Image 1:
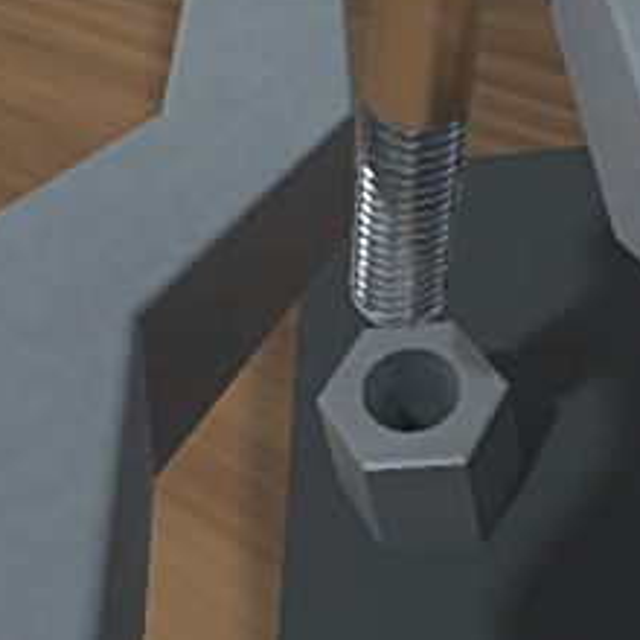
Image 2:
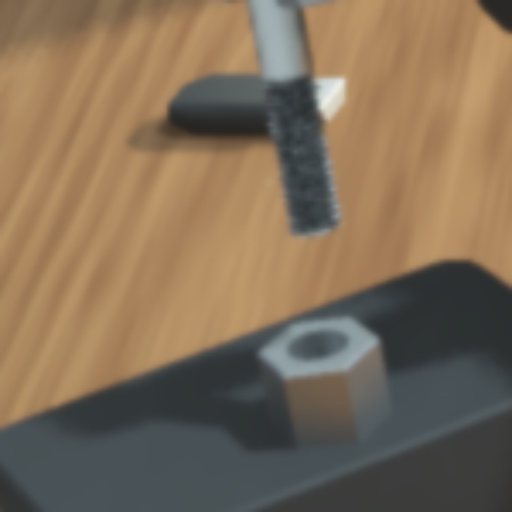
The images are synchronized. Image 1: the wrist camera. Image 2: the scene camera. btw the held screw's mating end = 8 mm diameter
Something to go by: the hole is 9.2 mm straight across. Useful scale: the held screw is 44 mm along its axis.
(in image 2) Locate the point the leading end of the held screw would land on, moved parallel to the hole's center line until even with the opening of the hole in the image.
(335, 333)

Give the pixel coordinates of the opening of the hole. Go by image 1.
(411, 389)

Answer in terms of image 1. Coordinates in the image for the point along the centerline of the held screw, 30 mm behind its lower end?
(425, 15)

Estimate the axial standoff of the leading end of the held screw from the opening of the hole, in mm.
16.8 mm

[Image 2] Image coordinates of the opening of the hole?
(317, 345)

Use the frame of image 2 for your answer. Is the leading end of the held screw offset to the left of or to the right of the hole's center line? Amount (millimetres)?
right, 2.9 mm

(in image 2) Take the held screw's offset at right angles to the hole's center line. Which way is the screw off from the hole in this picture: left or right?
right

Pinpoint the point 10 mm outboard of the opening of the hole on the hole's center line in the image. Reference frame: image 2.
(305, 283)

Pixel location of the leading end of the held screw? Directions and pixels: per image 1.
(397, 290)

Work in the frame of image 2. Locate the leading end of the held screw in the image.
(316, 230)

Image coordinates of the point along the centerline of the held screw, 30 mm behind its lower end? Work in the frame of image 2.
(278, 24)

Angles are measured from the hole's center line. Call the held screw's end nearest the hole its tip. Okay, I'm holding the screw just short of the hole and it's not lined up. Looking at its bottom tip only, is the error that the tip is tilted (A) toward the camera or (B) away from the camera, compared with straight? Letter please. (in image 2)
A

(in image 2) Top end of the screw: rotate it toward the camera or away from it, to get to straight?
Toward

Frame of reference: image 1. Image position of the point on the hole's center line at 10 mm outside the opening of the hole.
(394, 314)

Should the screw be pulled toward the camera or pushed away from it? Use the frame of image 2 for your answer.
pulled

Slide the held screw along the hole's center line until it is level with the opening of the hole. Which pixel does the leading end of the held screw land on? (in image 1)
(425, 421)

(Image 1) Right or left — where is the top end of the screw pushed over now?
It is pushed over to the right.

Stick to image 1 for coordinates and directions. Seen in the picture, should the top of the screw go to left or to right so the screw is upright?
left
